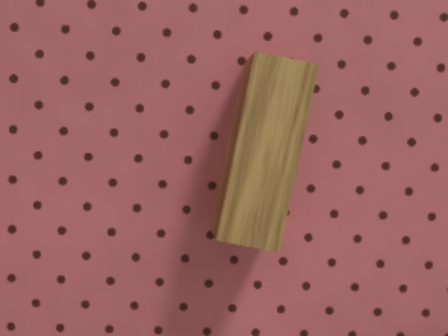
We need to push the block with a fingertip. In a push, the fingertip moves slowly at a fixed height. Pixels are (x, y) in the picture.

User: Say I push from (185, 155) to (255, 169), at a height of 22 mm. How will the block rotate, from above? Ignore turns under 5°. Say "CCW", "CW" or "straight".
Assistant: CCW
